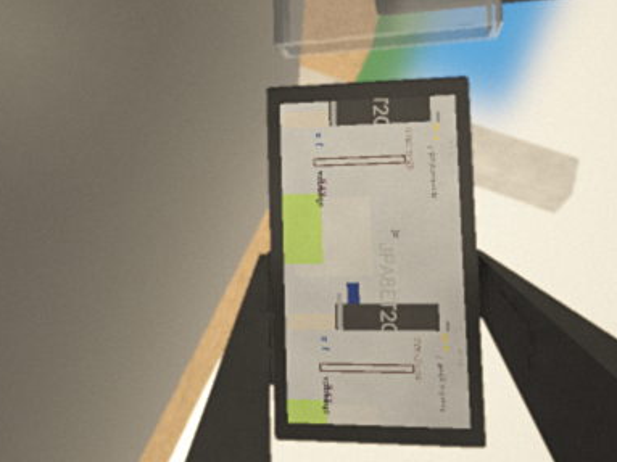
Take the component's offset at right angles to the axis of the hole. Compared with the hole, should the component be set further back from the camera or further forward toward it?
Further back

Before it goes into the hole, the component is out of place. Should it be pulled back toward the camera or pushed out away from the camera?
Pushed out

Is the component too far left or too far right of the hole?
left

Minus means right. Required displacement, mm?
-5.4 mm

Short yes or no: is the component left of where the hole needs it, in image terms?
Yes
